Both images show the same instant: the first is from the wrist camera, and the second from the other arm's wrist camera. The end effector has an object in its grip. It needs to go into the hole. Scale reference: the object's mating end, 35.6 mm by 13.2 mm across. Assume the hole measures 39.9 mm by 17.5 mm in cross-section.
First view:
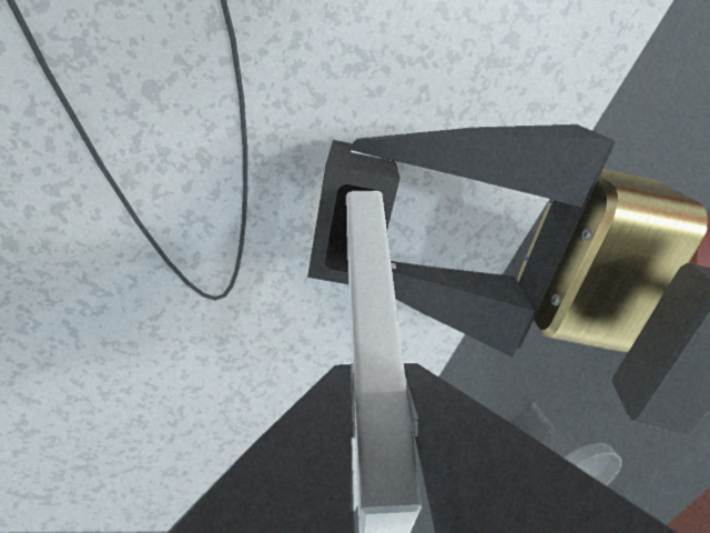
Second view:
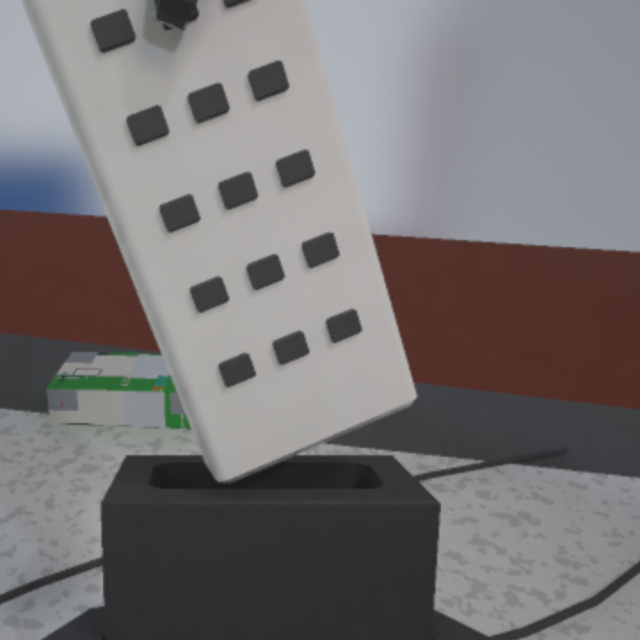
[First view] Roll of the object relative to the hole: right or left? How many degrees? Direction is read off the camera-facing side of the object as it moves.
Left, 11°
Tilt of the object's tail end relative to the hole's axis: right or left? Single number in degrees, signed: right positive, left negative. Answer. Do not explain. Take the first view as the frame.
+4
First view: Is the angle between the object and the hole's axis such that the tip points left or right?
Left
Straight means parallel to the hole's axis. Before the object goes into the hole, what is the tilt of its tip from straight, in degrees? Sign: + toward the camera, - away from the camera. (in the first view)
+21°
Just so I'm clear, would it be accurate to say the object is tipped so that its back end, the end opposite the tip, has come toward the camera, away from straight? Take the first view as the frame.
No
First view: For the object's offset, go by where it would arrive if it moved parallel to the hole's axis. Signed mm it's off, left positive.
-5.1 mm
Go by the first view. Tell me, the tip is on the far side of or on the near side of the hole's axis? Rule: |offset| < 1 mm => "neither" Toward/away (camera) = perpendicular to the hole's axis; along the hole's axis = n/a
Near side
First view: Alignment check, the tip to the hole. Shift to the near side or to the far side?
Far side
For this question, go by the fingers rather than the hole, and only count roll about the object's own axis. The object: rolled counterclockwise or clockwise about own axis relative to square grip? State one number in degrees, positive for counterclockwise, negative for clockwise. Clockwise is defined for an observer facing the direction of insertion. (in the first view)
0
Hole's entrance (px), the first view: (351, 231)
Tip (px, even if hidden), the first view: (363, 224)
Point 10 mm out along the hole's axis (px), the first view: (350, 240)
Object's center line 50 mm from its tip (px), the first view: (371, 329)
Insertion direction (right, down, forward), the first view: [0.01, -0.46, 0.89]
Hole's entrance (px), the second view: (264, 474)
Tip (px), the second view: (309, 435)
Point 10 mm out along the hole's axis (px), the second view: (265, 419)
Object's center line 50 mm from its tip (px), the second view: (206, 132)
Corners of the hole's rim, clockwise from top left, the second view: (155, 462), (367, 462), (389, 489), (145, 489)
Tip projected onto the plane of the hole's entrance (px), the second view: (308, 481)
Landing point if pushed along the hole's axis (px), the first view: (363, 217)
